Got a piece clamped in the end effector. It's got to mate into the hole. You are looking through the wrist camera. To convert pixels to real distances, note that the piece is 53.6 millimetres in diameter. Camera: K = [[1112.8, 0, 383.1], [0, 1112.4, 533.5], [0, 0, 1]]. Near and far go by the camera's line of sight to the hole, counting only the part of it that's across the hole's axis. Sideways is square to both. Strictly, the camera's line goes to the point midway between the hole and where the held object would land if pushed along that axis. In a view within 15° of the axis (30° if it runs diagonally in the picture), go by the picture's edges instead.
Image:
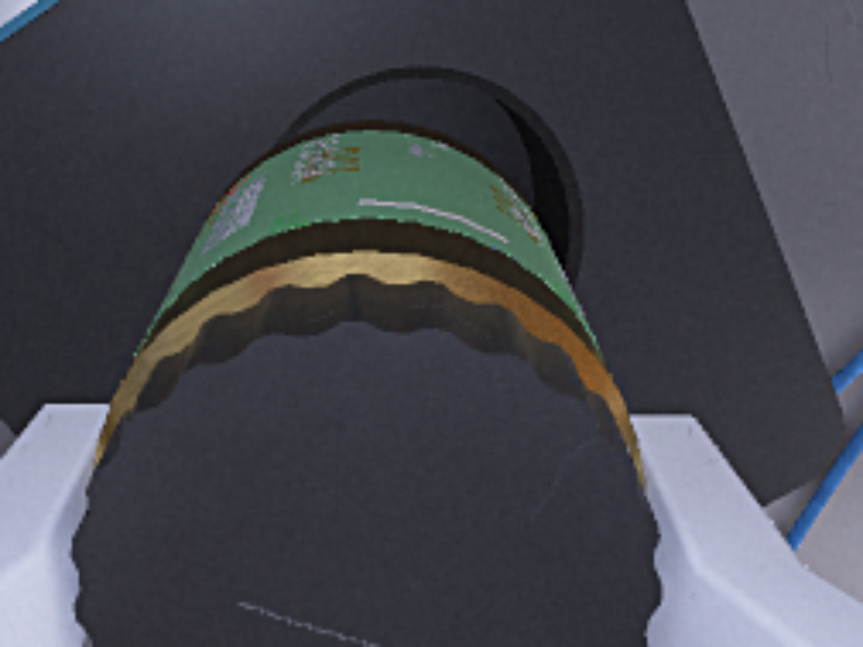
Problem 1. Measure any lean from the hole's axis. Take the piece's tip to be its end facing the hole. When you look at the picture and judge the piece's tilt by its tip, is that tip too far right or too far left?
The tip is too far right.
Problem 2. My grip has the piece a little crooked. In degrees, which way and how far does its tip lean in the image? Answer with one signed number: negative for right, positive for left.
-7°
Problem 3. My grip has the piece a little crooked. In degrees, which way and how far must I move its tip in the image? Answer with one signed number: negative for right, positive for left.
7°
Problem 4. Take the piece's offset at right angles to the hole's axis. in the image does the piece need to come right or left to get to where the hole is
right
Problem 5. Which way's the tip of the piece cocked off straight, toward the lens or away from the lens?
Away
